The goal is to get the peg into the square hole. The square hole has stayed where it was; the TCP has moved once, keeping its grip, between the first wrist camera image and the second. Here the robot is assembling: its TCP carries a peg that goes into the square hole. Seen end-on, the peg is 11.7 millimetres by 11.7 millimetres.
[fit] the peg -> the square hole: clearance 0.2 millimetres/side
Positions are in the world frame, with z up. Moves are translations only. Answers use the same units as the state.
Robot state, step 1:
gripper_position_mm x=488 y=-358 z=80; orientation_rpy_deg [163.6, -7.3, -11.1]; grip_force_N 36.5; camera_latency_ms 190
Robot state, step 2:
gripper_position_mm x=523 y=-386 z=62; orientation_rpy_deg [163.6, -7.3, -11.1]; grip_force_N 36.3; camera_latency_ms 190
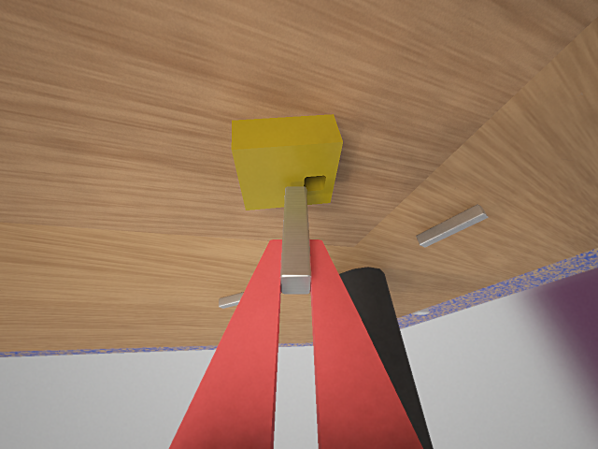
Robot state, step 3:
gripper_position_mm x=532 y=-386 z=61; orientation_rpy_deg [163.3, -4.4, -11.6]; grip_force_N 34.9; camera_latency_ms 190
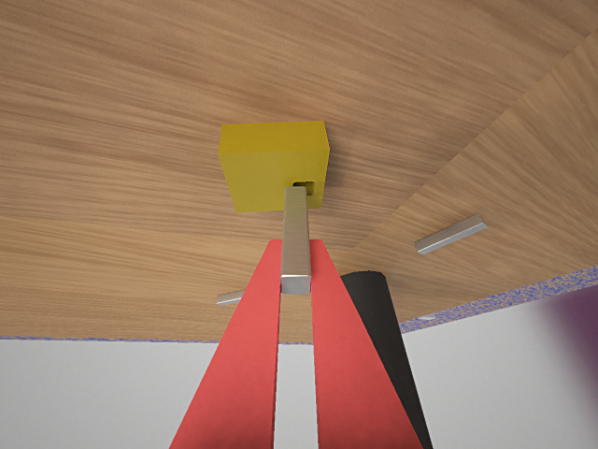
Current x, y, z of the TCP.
x=532 y=-386 z=61

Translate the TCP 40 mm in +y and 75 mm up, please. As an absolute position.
x=532 y=-346 z=136

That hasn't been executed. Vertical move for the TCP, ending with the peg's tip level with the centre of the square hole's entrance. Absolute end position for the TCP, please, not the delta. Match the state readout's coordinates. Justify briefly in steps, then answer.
Now at x=532 y=-386 z=61
Move by x=0 y=0 z=-4
x: 532 + 0 = 532
y: -386 + 0 = -386
z: 61 - 4 = 57
=> x=532 y=-386 z=57
